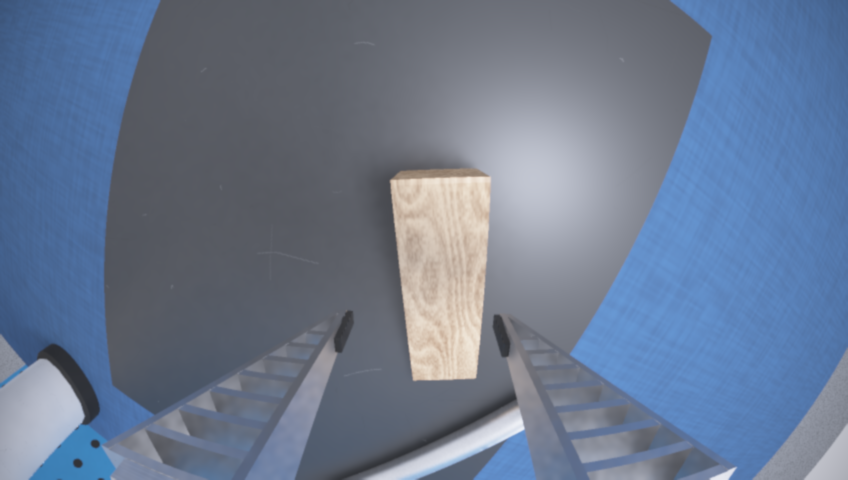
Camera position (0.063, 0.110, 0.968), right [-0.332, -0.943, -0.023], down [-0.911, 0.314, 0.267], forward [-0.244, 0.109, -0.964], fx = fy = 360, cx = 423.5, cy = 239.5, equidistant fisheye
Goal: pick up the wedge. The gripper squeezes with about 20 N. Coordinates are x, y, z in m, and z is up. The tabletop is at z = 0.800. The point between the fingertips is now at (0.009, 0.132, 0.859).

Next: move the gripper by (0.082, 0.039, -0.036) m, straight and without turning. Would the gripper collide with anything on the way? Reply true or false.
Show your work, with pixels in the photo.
Path of the gripper's tip: (423, 319) to (274, 134)
Height above the table: 0.059 m to 0.023 m
After 0.054 m, a finger hits the wedge at (399, 199).
Answer: true
